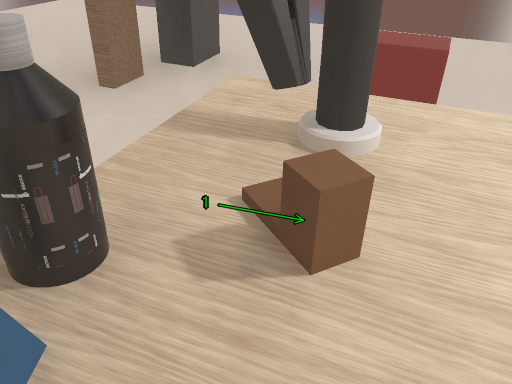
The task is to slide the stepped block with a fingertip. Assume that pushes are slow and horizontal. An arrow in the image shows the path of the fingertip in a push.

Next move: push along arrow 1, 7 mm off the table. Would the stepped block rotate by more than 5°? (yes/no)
yes
